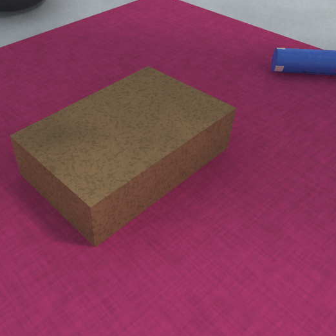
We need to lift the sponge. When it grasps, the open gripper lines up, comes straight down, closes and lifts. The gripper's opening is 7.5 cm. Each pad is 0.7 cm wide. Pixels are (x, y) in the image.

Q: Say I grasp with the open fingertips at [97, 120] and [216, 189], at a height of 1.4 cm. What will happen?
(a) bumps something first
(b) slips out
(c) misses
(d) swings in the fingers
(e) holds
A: a
